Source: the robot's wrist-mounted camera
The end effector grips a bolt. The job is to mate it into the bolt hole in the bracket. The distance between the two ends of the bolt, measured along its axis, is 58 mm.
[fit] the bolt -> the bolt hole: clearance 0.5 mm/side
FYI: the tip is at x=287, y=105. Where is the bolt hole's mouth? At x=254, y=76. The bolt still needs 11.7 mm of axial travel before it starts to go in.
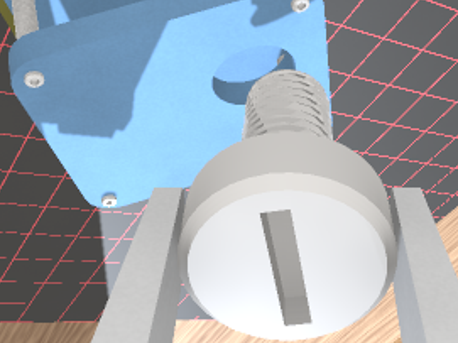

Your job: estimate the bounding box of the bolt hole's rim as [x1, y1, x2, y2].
[211, 45, 295, 104]
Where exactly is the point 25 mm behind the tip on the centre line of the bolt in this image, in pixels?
x=287, y=164
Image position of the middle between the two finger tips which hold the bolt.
x=287, y=212
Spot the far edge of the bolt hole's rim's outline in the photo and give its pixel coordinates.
x=263, y=101
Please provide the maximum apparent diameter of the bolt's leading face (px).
77
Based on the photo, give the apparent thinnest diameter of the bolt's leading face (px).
67
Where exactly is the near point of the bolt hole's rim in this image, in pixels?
x=244, y=49
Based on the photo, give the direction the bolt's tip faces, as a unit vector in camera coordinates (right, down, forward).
[0.00, -0.57, 0.82]
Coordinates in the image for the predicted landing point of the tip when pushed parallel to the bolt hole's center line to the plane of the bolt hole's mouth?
x=273, y=68
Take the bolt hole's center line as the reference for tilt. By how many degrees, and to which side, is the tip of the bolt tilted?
10° to the right
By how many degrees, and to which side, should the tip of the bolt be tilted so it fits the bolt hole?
10° to the left
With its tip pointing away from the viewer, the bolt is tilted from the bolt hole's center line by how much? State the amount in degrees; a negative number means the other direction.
26
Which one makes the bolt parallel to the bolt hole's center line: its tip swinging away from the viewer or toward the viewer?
toward
